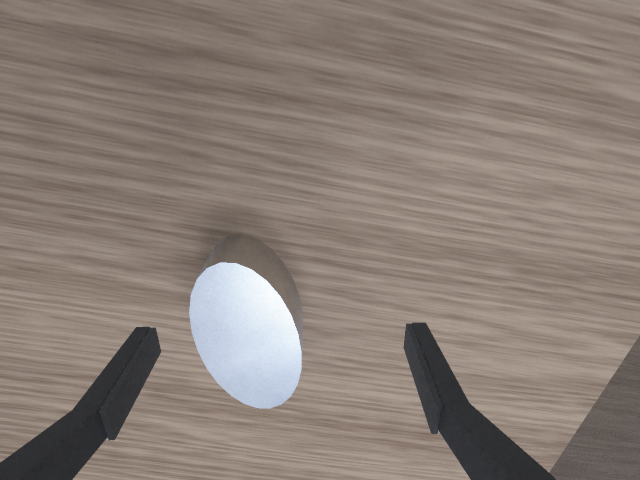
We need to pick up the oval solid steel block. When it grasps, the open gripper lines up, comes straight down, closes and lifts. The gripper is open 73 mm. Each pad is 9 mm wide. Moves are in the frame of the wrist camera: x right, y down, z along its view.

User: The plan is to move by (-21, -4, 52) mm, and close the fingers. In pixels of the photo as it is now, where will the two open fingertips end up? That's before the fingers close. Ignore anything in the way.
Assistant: (161, 299) and (330, 297)

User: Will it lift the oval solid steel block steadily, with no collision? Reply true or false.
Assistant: true
